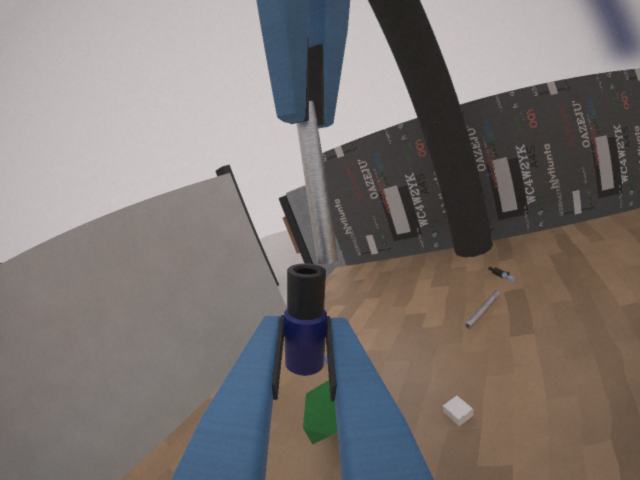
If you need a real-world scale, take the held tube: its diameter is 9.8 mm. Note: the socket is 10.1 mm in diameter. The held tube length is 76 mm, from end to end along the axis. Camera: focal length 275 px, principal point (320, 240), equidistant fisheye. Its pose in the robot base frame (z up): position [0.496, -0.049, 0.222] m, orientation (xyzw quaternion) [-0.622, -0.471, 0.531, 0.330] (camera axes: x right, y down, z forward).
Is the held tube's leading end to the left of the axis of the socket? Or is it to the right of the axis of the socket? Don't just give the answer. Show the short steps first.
Leading end at (327, 261), socket at (306, 269)
Gap along the axis ≈ 2.5 mm
Pushed straight in, it lands at (327, 266)
Its miss has a component of 20.8 px right
Scale that way ≈ 2.18 px/mm
Offset = 20.8 / 2.18 = 9.5 mm
Answer: Right
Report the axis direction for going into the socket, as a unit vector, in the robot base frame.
[-0.01, -0.39, -0.92]
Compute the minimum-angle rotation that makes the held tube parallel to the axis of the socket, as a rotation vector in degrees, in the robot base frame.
[-11, 7, -3]
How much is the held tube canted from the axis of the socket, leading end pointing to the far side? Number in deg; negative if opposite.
-8
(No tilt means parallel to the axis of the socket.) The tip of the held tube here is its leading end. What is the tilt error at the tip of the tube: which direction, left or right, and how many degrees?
Right, 11°
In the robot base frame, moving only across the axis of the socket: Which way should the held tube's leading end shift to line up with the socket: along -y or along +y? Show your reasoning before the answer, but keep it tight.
Move right ≈ -9.5 mm, along [-0.01, 0.92, -0.39]
Move to the far side ≈ -4.9 mm, along [-1.00, 0.00, 0.01]
y: -9.5 × 0.92 + -4.9 × 0.0 = -8.7 mm
Answer: -y
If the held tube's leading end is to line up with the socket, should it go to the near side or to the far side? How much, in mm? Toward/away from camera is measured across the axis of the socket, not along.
Near side, 4.9 mm
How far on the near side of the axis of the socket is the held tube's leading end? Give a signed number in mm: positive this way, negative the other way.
-4.9
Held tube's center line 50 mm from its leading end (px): (311, 154)
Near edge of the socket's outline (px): (305, 273)
